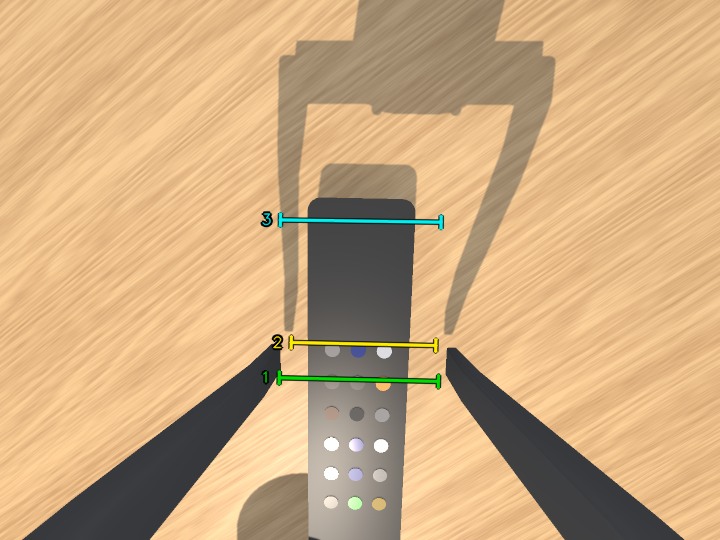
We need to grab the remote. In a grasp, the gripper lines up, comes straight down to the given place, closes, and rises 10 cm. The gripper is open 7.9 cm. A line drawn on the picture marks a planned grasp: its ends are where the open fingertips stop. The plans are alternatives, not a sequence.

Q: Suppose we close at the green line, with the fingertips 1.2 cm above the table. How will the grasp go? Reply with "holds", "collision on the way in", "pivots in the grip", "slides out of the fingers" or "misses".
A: holds

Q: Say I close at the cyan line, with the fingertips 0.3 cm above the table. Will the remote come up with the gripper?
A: Yes
